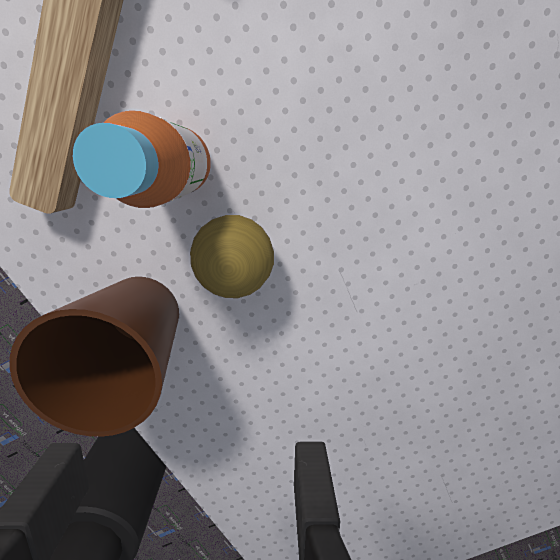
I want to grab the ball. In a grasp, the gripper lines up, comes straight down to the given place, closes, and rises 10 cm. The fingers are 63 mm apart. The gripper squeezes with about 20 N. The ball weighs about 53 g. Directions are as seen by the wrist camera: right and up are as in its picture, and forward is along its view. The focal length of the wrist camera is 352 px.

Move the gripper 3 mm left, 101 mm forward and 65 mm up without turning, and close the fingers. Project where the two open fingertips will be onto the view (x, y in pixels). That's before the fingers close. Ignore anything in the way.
(175, 264) and (282, 265)

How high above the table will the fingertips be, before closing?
55 mm

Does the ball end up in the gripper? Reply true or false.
false
